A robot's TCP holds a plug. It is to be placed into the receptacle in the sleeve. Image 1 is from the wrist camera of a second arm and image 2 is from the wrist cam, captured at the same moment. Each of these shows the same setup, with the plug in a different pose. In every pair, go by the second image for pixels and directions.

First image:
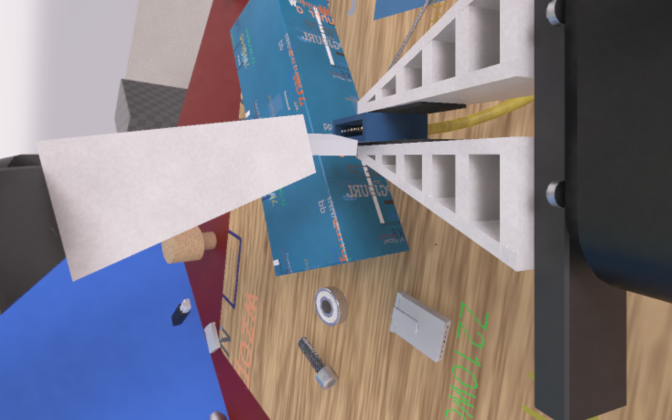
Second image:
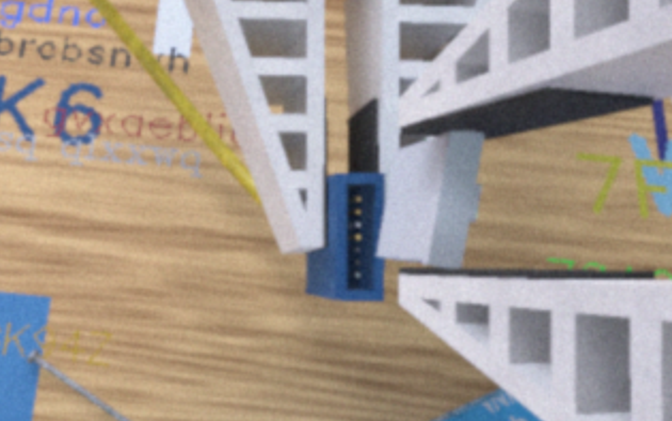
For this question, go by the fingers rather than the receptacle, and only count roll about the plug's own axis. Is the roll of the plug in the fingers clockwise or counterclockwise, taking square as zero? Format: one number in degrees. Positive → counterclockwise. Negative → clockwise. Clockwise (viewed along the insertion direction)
-9
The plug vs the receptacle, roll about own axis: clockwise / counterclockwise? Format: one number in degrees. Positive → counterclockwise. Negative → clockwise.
-9
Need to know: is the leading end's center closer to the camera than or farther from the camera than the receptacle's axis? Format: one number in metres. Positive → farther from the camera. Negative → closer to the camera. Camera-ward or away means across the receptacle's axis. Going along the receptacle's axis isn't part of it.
+0.006
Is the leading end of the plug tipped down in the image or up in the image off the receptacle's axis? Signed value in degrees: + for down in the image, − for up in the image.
-1
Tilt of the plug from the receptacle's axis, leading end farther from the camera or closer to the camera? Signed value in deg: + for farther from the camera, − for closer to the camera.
+1
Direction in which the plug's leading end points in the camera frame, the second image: [-0.04, -0.01, 1.00]

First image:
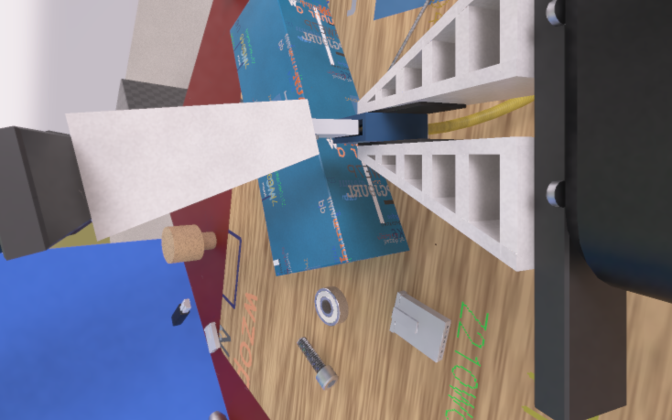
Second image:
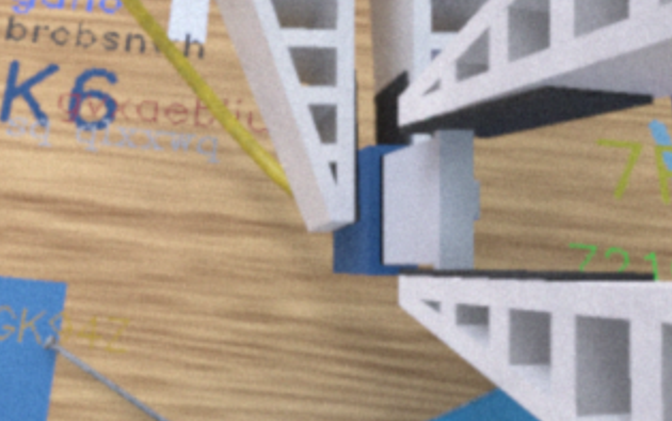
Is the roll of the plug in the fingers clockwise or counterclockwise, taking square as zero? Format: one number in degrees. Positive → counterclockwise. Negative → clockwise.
0
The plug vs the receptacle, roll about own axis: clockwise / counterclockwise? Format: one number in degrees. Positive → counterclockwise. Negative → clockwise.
0
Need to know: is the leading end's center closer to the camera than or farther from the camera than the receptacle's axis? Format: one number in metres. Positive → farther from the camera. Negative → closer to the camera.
0.000
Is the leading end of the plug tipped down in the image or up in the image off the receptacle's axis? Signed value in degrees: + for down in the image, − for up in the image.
0
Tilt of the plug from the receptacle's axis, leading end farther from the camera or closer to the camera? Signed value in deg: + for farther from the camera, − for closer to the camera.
0
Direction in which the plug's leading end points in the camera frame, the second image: [-0.06, 0.02, 1.00]

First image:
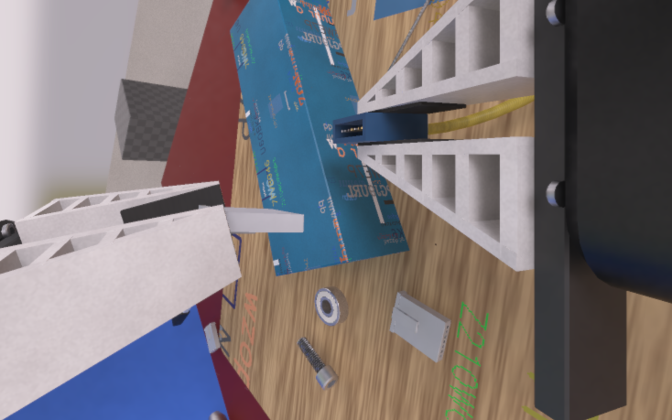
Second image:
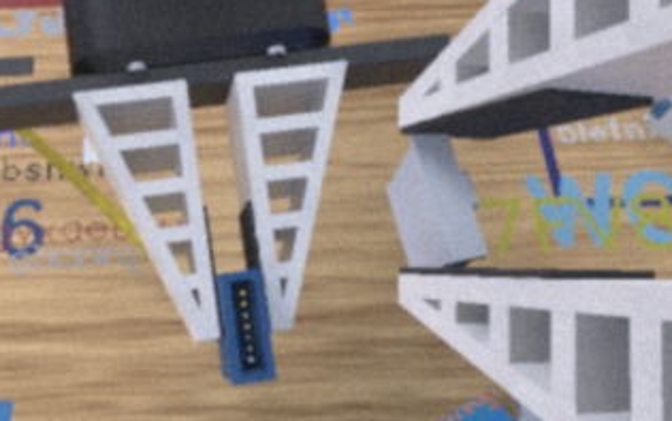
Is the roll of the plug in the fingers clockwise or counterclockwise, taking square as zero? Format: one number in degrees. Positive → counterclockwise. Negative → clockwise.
+13
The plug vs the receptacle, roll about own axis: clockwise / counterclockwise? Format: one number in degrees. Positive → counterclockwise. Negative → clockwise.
+4
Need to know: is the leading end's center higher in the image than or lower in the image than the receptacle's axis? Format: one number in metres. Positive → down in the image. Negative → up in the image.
-0.018
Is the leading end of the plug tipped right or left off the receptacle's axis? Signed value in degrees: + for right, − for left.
+7
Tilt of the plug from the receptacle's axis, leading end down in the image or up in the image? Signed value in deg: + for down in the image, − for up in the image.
+11
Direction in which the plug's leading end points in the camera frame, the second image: [0.11, 0.27, 0.96]

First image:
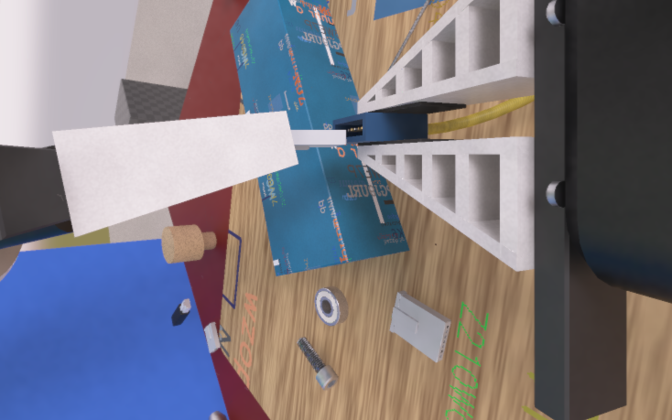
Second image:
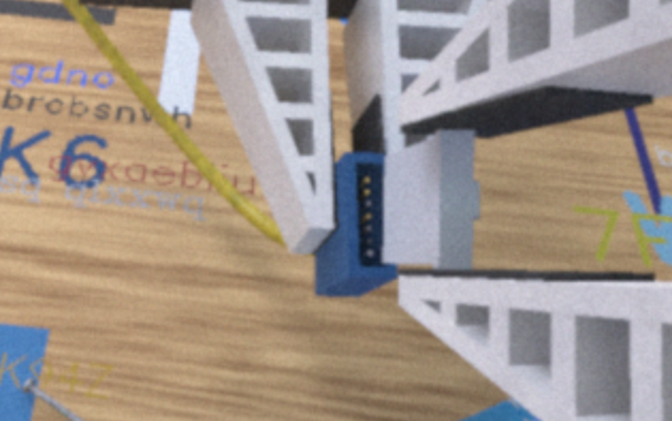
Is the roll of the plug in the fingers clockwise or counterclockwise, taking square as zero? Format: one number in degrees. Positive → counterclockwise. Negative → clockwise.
-1
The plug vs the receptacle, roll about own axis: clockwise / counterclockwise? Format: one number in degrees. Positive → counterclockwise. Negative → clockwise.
+1
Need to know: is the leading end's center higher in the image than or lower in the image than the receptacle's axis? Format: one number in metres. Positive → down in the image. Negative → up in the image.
0.000
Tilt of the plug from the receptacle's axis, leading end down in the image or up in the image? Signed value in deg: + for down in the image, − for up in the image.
-12
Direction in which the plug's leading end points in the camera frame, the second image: [-0.06, 0.02, 1.00]
